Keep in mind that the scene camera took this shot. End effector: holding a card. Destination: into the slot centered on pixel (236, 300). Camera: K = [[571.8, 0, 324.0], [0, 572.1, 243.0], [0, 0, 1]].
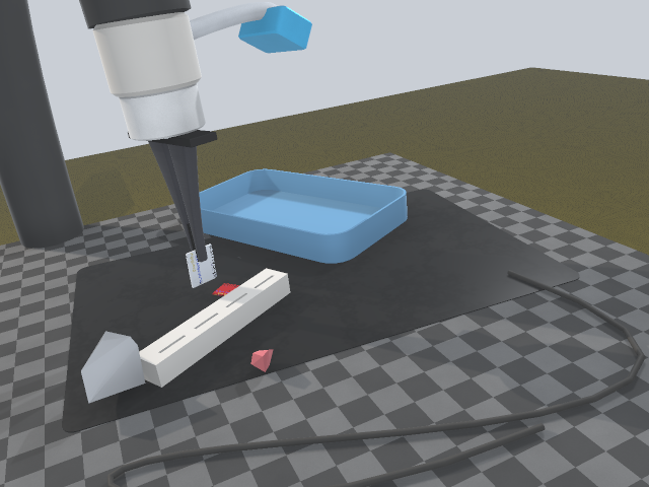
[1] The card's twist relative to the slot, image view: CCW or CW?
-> CW
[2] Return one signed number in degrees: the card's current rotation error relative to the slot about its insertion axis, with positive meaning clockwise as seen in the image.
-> 11
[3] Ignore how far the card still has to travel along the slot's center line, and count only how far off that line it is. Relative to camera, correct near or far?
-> Near
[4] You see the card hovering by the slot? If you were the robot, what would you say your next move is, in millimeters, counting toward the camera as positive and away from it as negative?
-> +32 mm
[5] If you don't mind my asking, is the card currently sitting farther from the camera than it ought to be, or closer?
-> farther
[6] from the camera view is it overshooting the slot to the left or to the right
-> to the left
